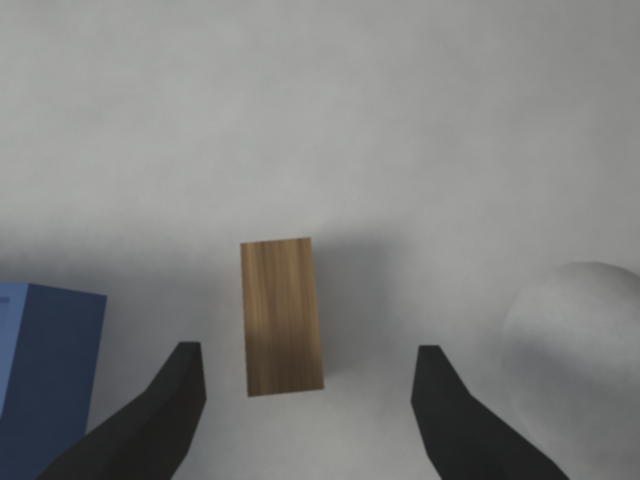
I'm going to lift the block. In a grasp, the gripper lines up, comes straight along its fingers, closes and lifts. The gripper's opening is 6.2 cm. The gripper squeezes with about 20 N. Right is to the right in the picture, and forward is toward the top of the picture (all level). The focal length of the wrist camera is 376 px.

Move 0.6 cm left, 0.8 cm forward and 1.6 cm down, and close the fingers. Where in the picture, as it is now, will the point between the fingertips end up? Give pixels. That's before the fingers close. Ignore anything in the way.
[292, 343]

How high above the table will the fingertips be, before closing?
1.1 cm

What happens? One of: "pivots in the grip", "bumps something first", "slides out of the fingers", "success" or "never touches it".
success

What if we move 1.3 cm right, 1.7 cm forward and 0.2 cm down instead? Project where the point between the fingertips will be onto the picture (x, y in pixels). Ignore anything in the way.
[350, 316]
